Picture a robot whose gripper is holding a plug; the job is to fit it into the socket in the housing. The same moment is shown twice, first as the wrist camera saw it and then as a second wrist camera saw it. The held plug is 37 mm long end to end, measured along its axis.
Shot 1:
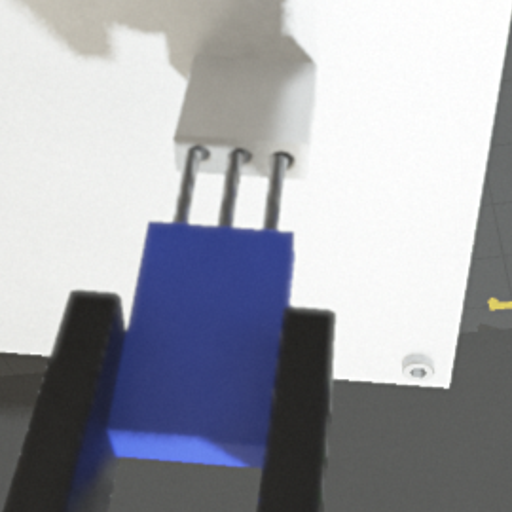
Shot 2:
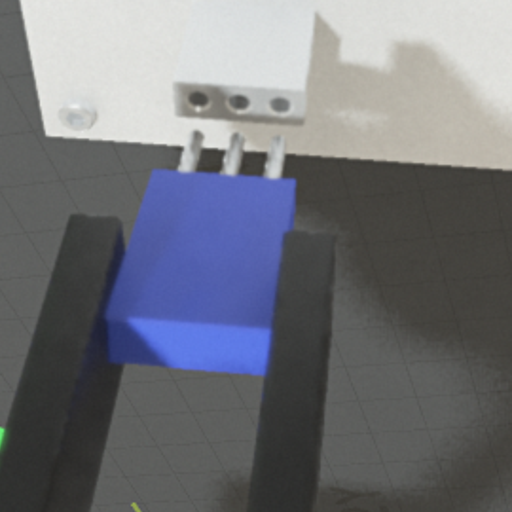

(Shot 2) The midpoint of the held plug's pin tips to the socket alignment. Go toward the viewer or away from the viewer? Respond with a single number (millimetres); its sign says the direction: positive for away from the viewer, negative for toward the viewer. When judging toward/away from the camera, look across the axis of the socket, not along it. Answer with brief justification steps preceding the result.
Shot 2: tip at (237, 139), socket at (239, 104)
Shot 1: tip at (235, 157), socket at (240, 158)
Let g be the gap along the axis, d the offset away from shot 2's camera, and s the offset to the right in shot 2
s ≈ 0.6 mm
In shot 2 it looks 4.3 mm out along the axis: 0.69 g + 0.72 d = 4.3
In shot 1 it looks 0.0 mm out along the axis: 0.68 g - 0.73 d = 0.0
Solving: g = 3.2 mm, d = 2.9 mm
Answer: -2.9
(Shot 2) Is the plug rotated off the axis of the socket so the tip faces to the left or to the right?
Right
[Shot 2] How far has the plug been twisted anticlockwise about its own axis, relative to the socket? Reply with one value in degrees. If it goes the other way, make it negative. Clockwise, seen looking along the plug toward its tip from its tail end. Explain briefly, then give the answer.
Across its tip, its midline runs from (189, 135) to (286, 142)
Matched to the socket, that would run from (189, 135) to (286, 142)
So it's rolled about 0°
Answer: 0
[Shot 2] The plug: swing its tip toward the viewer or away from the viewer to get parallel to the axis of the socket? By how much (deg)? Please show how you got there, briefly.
Tip at (237, 139)
30 mm back along its center line: (199, 302)
If it were straight, that would be at (201, 341)
The difference has a component of 33.2 px toward the viewer
At about 5.72 px/mm, that's 33.2 / 5.72 = 5.8 mm
Its tail end leans asin(5.8 / 30) = 11° that way, so its tip points away from the viewer
Answer: 11° toward
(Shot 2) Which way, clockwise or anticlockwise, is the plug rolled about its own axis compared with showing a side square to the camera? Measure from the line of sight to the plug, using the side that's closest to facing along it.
Anticlockwise
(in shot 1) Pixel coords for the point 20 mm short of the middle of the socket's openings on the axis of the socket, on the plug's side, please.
(217, 281)
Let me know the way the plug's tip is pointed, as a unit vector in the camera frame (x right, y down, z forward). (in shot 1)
[0.09, -0.82, 0.57]
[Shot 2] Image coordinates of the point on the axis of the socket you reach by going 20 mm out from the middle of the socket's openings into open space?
(216, 227)
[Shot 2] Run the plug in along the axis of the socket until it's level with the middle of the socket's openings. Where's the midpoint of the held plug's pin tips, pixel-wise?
(240, 121)
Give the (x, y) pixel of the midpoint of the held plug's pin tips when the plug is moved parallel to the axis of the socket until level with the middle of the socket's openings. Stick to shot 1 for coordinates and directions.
(238, 139)
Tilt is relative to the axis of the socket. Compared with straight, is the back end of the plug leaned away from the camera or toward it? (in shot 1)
Away from the camera
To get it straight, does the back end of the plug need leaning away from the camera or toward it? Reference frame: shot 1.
Toward the camera
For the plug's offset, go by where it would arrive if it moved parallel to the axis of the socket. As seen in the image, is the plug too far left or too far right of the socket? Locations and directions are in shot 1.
Too far left
